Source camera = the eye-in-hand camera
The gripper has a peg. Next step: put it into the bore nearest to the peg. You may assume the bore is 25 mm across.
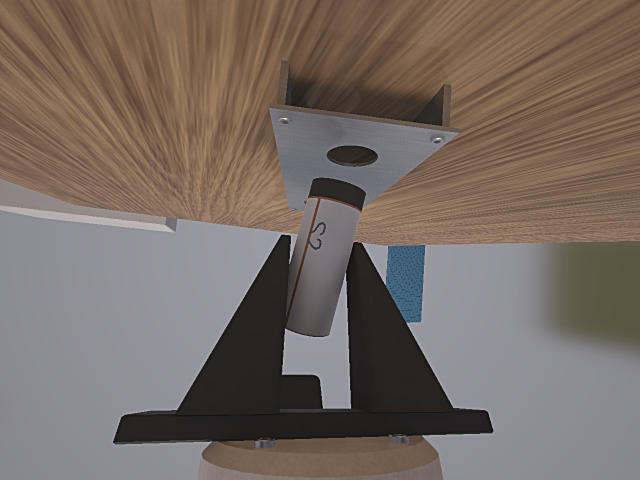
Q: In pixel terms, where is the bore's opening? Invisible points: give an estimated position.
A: [352, 157]

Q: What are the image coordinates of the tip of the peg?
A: [339, 188]

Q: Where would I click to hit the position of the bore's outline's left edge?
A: [326, 155]

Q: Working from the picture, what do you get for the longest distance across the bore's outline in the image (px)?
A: 51 px

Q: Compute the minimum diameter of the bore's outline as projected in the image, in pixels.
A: 21 px

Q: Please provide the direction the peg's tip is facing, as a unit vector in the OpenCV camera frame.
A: [0.26, -0.96, 0.04]

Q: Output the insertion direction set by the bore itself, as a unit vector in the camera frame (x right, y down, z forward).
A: [0.09, -0.99, 0.08]

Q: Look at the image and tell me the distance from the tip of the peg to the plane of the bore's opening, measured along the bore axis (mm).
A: 19.0 mm

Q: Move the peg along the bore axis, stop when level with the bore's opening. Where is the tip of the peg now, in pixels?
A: [342, 147]

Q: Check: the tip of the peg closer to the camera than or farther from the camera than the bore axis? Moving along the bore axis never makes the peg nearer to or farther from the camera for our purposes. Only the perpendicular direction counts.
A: closer

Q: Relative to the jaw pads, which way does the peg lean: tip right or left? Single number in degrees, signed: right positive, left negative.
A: 10

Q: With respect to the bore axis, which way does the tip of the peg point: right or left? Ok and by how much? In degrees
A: right, 10°

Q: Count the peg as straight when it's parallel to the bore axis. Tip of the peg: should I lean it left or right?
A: Left.

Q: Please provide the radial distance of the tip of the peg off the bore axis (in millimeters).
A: 11.2 mm
